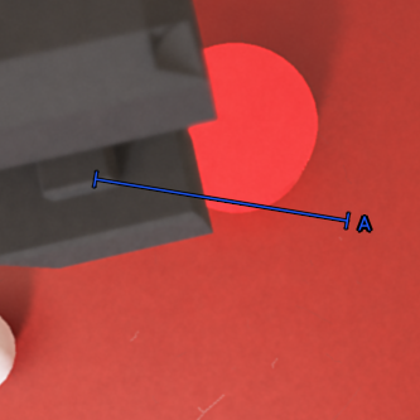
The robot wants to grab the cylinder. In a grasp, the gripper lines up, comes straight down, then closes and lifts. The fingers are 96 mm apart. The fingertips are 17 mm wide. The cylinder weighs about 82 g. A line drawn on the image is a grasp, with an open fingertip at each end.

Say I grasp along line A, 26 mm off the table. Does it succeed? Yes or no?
No
